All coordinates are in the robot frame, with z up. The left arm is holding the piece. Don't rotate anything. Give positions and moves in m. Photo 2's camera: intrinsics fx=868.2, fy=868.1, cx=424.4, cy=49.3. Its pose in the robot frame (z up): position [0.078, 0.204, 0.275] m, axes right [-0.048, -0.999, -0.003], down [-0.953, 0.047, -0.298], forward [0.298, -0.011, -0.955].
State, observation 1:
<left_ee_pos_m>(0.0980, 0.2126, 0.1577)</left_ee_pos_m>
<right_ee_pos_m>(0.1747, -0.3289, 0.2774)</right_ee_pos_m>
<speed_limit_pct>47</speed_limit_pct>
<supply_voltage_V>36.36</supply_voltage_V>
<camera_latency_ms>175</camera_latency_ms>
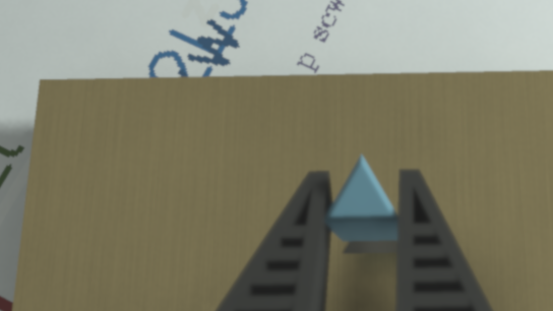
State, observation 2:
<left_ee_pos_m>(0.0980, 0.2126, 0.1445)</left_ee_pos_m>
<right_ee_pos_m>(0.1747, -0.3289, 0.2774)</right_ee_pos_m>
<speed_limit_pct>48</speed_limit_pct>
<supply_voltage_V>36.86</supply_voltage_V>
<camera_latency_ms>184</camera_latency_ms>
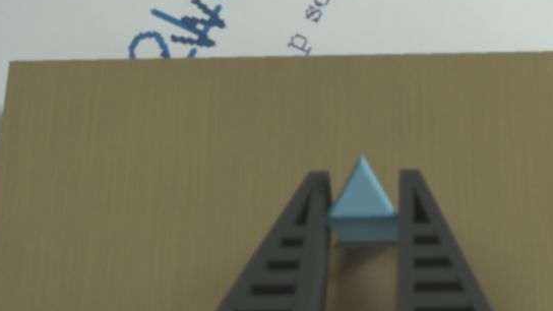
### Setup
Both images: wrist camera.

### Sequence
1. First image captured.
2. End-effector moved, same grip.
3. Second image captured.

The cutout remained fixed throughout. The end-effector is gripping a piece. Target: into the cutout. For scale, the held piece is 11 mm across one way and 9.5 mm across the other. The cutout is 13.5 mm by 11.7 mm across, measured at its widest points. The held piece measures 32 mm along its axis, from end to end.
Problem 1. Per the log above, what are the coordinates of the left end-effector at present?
(0.0980, 0.2126, 0.1445)
